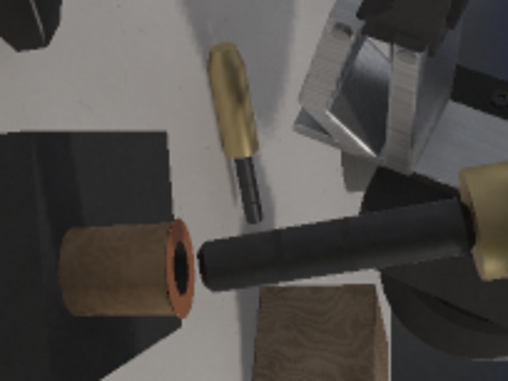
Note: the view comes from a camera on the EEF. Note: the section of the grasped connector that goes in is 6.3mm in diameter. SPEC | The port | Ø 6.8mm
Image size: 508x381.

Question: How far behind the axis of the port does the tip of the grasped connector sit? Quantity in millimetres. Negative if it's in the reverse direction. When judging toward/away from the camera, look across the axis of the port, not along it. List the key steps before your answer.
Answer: Tip at [201, 268], port at [180, 268]
Gap along the axis ≈ 2.5 mm
Pushed straight in, it lands at [181, 269]
Its miss has a component of 0.3 px away from the viewer
Scale that way ≈ 2.28 px/mm
Offset = 0.3 / 2.28 = 0.1 mm
Answer: 0.1

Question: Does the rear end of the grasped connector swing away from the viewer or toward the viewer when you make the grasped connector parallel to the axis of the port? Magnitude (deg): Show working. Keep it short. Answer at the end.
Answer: If it were straight, the grasped connector would be seen about 75° from end-on
It's seen about 81° from end-on
Its rear end leans 81 - 75 = 6° away from the viewer, so its tip points toward the viewer
Answer: toward, 6°

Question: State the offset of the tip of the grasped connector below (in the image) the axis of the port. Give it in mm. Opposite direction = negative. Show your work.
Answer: Tip at [201, 268], port at [180, 268]
Gap along the axis ≈ 2.5 mm
Pushed straight in, it lands at [181, 269]
Its miss has a component of 0.5 px toward the bottom of the picture
Scale that way ≈ 8.19 px/mm
Offset = 0.5 / 8.19 = 0.1 mm
Answer: 0.1

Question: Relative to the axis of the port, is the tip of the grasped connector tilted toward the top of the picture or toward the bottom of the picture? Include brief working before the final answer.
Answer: Tip at [201, 268]
30 mm back along its center line: [471, 224]
If it were straight, that would be at [477, 260]
The difference has a component of 36.2 px toward the top of the picture
At about 9.18 px/mm, that's 36.2 / 9.18 = 3.9 mm
Its rear end leans asin(3.9 / 30) = 7° that way, so its tip points toward the bottom of the picture
Answer: down
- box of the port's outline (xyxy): [173, 240, 188, 296]
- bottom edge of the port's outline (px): [182, 296]
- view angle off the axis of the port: 74°
